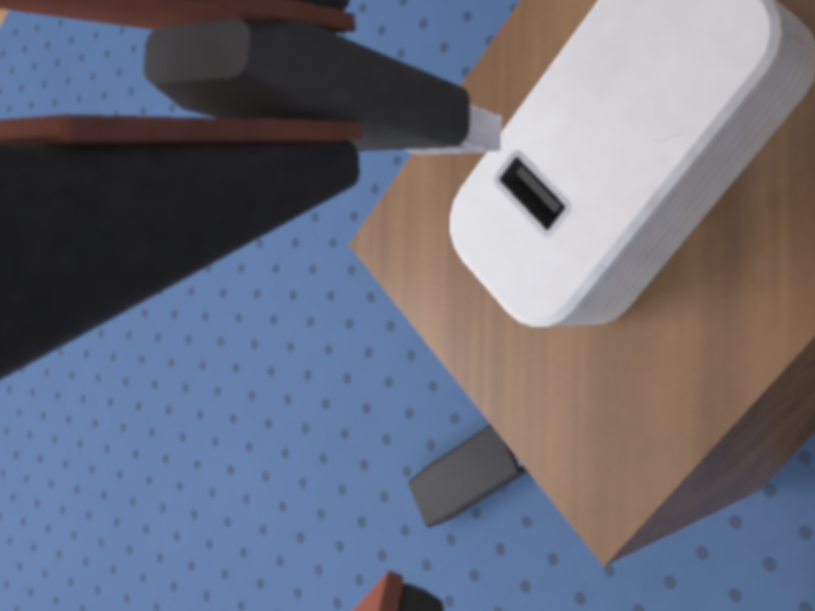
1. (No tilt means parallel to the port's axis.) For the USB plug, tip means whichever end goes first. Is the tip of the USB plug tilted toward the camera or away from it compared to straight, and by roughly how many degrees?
Away from the camera, 8°

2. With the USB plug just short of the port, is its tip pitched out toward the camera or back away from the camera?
Back away from the camera

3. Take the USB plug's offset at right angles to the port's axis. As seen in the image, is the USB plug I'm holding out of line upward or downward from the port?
upward

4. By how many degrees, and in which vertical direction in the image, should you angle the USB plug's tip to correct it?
2° up

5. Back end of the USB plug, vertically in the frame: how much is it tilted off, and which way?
2°, up

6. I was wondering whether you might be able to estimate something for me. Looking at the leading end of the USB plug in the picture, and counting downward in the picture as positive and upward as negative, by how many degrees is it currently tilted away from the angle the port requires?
+2°

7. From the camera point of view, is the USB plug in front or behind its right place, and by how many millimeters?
In front, 5.8 mm

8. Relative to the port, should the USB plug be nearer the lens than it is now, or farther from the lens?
Farther

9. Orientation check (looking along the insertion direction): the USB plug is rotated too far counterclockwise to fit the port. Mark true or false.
True
